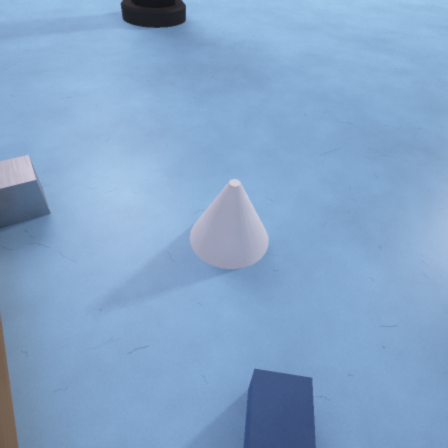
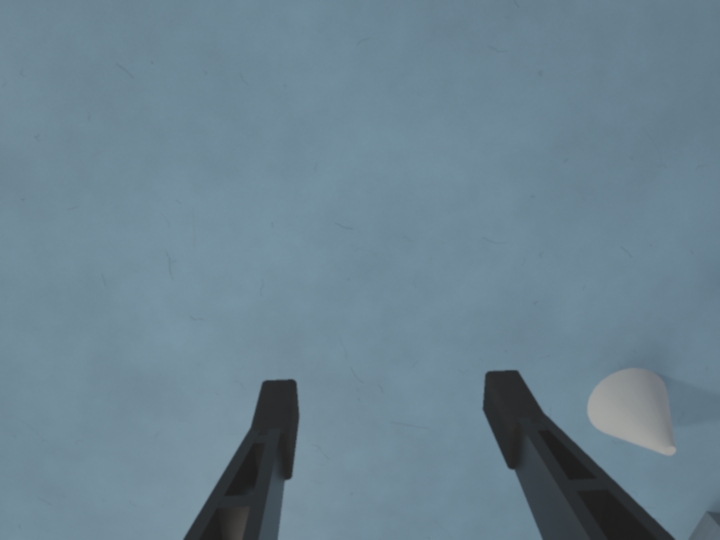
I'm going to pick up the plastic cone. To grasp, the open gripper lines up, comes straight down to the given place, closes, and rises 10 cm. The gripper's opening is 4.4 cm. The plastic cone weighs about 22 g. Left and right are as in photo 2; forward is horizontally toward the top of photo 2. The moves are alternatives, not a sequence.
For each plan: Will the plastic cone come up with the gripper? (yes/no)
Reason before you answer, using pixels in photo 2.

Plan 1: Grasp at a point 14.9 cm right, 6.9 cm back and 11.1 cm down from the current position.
Open fingertips: [619, 378] and [705, 374]
Their height above the table: 2.5 cm
Way in: clear.
Between the pads: nothing. They close 1.8 cm to the side of it.
Answer: no

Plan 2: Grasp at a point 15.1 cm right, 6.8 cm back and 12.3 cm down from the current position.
Open fingertips: [612, 363] and [695, 360]
Their height above the table: 1.3 cm
Way in: clear.
Between the pads: nothing. They close 1.4 cm to the side of it.
Answer: no
